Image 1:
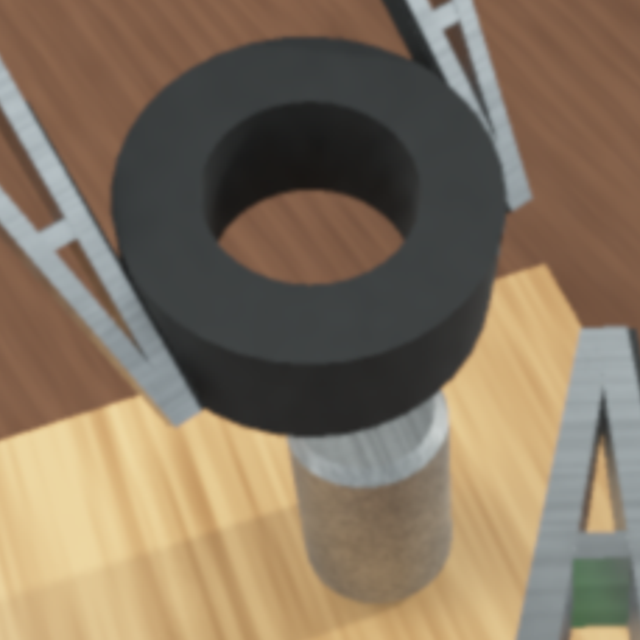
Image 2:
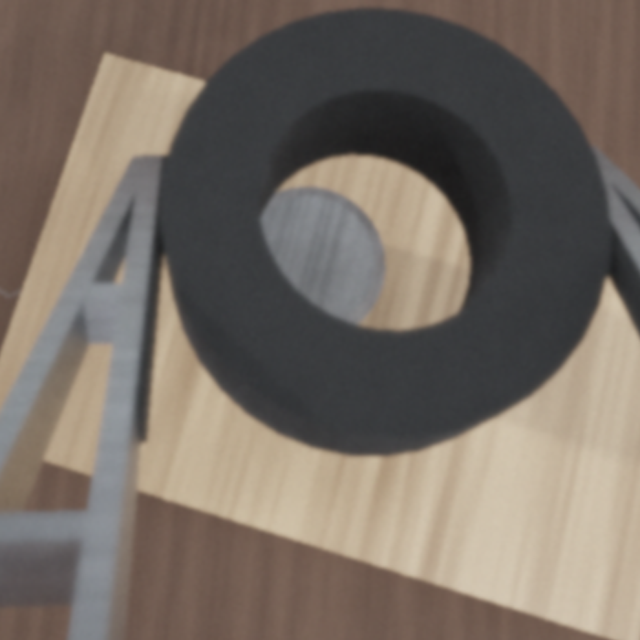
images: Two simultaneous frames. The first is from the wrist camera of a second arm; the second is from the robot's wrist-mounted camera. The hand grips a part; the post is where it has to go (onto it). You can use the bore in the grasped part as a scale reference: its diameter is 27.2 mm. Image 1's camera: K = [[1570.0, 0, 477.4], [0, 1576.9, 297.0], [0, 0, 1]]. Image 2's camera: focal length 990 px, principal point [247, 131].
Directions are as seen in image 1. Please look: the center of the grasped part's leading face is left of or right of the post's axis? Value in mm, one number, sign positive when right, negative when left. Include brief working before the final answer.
Bottom at [311, 274], post at [365, 409]
Gap along the axis ≈ 32.4 mm
Pushed straight on, it lands at [330, 413]
Its miss has a component of 35.9 px left
Scale that way ≈ 6.67 px/mm
Offset = 35.9 / 6.67 = 5.4 mm
Final answer: -5.4
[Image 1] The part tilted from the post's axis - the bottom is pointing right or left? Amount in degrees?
left, 4°
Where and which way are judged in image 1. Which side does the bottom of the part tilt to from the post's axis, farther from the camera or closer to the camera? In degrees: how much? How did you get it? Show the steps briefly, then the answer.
Bottom at [311, 274]
20 mm back along its center line: [311, 189]
If it were straight, that would be at [298, 171]
The difference has a component of 18.1 px closer to the camera
At about 5.89 px/mm, that's 18.1 / 5.89 = 3.1 mm
Its upper end leans asin(3.1 / 20) = 9° that way, so its bottom points farther from the camera
Final answer: farther, 9°
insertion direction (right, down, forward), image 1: [0.00, 0.63, 0.78]
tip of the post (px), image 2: [309, 261]
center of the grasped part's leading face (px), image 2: [361, 255]
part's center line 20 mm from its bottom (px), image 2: [385, 203]
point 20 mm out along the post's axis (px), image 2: [318, 245]
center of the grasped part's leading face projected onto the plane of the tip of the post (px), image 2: [338, 279]
